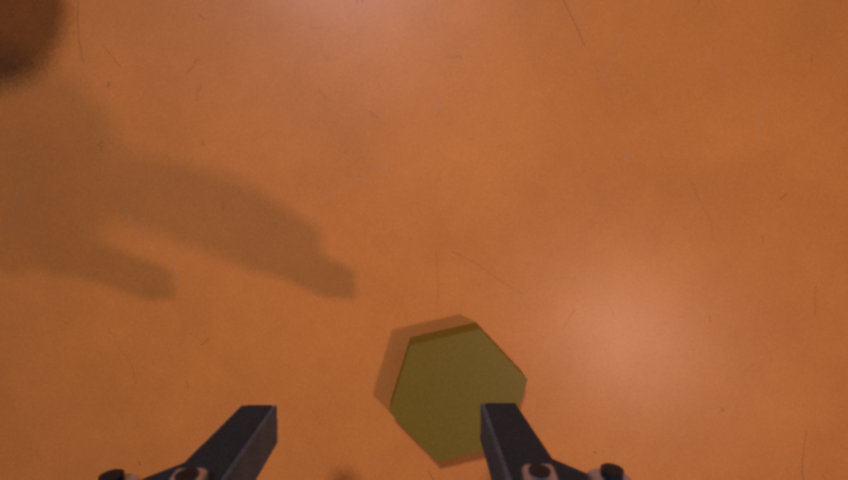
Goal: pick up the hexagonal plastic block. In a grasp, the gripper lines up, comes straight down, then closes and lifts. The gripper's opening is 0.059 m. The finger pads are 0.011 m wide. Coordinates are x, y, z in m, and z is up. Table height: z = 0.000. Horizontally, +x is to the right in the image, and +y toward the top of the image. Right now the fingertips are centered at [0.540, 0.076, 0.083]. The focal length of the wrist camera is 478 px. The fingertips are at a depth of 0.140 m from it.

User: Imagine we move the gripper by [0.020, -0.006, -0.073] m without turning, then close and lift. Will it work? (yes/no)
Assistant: no
